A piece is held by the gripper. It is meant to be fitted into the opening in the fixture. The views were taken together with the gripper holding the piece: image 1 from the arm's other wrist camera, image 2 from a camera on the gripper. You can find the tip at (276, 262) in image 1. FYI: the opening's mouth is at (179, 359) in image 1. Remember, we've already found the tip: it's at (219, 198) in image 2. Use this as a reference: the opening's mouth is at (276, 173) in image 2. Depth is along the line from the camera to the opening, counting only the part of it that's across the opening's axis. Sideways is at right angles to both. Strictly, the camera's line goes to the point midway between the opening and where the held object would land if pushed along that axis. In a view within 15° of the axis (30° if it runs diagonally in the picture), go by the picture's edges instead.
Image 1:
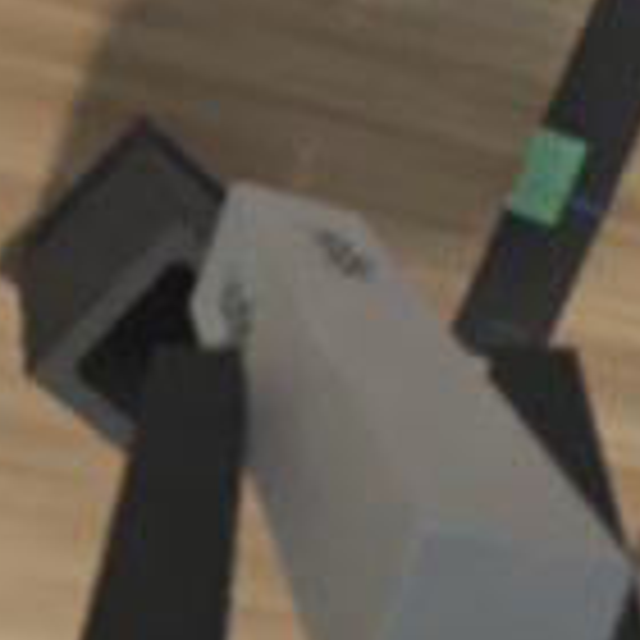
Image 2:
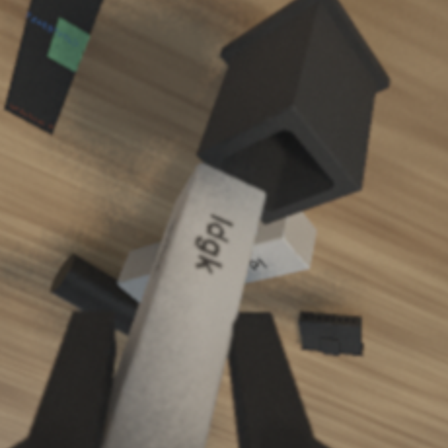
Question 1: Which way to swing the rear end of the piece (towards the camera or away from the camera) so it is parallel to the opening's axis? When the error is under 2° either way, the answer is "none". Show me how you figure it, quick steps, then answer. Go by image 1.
Tip at (276, 262)
50 mm back along its center line: (397, 483)
If it were straight, that would be at (405, 475)
The difference has a component of 3.1 px away from the camera
At about 11.32 px/mm, that's 3.1 / 11.32 = 0.3 mm
Its rear end leans asin(0.3 / 50) = 0° that way
=> none

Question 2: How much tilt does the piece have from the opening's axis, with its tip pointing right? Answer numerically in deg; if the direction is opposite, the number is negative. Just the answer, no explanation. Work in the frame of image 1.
1

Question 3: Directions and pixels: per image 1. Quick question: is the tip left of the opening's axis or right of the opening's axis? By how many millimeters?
Right, 14.4 mm

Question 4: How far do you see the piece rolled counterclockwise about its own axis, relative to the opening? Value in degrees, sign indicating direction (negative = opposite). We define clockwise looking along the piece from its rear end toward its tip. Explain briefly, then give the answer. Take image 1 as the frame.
Across its tip, its midline runs from (255, 323) to (297, 200)
Matched to the opening, that would run from (230, 310) to (321, 214)
So it's rolled about 26° counterclockwise
=> 26

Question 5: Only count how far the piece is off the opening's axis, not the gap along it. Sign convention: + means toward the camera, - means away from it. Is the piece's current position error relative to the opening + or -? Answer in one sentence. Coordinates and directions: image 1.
The error is +.

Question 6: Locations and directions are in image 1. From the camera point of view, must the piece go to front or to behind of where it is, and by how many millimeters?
To behind, 5.5 mm

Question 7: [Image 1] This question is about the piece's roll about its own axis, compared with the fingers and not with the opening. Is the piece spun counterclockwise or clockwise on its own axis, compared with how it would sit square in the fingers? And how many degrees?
Clockwise, 20°

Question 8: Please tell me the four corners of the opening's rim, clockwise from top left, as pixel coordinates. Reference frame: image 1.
(178, 254), (286, 348), (180, 462), (67, 371)

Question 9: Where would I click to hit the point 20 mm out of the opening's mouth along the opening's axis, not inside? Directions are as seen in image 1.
(206, 441)

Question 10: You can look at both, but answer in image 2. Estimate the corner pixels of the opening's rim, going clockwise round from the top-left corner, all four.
(217, 161), (288, 126), (338, 186), (267, 213)

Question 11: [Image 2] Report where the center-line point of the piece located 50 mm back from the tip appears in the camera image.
(157, 405)

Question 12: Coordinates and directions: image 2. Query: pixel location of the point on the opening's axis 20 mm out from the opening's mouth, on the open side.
(257, 250)

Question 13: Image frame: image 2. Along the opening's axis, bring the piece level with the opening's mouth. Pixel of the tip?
(219, 197)

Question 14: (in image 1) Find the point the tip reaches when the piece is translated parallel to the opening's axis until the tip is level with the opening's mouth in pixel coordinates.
(275, 261)
